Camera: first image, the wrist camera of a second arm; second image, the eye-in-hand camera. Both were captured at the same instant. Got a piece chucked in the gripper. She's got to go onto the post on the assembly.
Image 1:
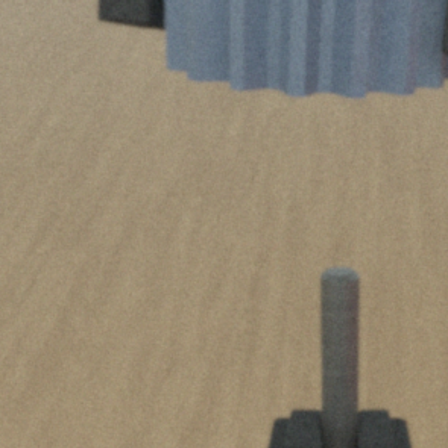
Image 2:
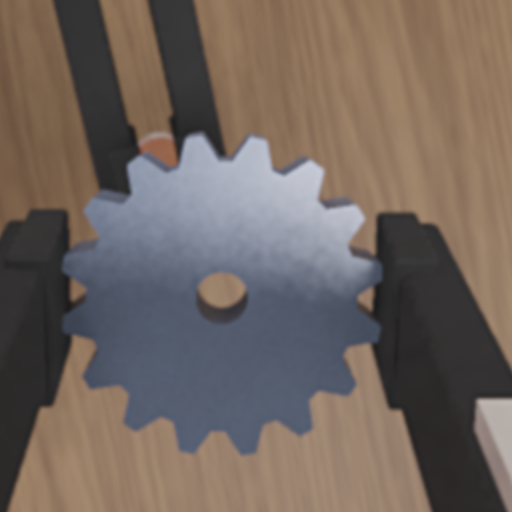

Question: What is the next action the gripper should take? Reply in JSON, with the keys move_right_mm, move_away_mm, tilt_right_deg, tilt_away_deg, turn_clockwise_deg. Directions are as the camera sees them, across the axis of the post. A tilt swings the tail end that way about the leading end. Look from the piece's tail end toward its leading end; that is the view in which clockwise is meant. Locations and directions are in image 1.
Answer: {"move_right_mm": 4.2, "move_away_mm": 0.4, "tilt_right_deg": -3, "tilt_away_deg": 4, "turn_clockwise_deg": 0}
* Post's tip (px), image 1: (339, 271)
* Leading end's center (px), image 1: (308, 68)
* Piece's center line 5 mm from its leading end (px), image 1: (310, 28)
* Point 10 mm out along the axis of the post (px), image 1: (339, 202)
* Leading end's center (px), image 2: (221, 282)
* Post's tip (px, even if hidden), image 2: (181, 254)
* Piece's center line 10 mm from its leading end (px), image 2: (221, 294)
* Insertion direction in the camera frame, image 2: [-0.06, -0.19, 0.98]
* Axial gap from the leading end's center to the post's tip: 28 mm
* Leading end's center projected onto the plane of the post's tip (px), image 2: (208, 245)
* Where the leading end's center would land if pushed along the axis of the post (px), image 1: (311, 271)

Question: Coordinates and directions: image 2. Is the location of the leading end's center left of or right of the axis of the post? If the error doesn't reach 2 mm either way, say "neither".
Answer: Right

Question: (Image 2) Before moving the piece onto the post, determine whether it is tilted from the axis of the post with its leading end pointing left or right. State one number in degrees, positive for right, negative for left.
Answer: 4.0

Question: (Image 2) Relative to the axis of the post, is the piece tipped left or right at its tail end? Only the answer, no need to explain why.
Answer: Left
